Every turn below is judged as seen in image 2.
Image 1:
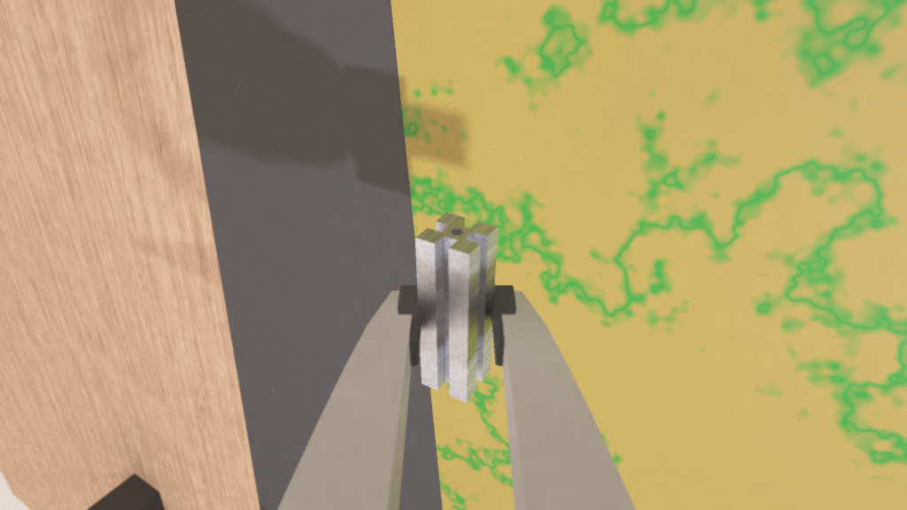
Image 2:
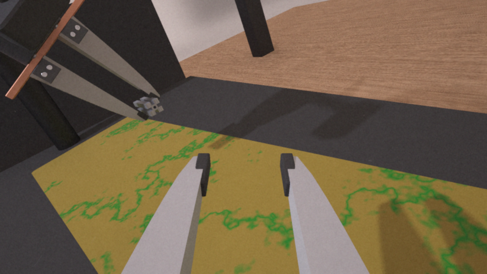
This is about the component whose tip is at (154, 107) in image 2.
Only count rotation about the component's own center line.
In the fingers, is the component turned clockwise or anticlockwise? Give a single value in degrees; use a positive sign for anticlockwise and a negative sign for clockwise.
-29.8
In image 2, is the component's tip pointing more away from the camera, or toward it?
toward
